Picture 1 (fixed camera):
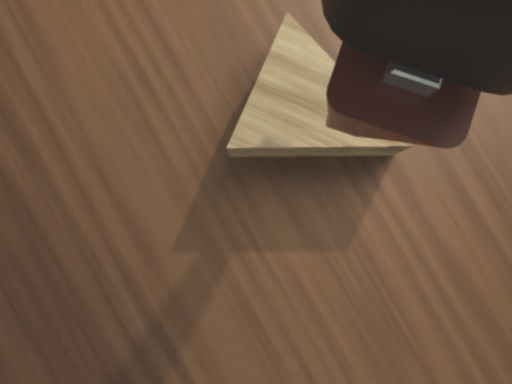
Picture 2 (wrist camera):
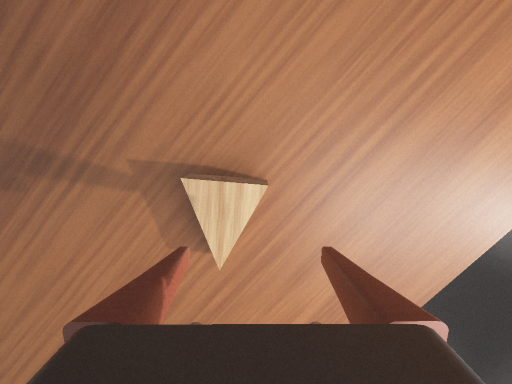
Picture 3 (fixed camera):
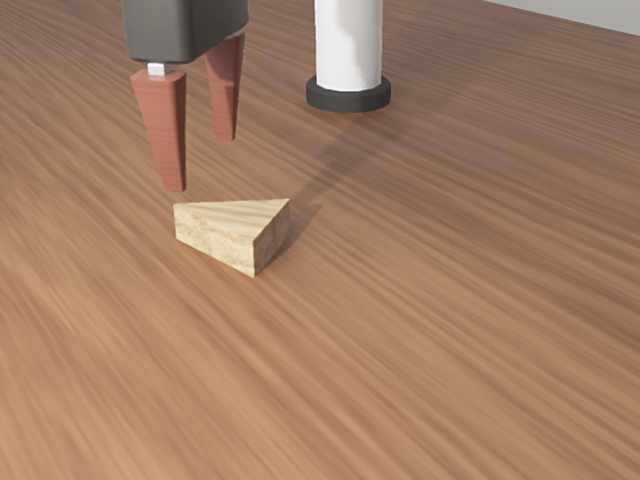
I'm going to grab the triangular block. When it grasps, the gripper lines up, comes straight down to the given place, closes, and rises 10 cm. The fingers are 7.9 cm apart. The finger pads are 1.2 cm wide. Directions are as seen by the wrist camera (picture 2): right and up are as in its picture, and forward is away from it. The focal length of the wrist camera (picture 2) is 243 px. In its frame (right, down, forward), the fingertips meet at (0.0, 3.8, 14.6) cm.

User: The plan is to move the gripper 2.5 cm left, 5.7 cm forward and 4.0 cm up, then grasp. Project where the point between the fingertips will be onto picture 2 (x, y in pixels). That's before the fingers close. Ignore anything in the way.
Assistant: (225, 189)

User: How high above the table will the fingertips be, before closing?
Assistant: 0.9 cm

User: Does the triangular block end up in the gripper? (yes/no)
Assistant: yes

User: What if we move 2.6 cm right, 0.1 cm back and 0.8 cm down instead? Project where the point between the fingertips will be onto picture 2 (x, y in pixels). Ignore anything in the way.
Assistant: (298, 268)

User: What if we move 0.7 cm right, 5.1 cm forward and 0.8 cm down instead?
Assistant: (263, 248)
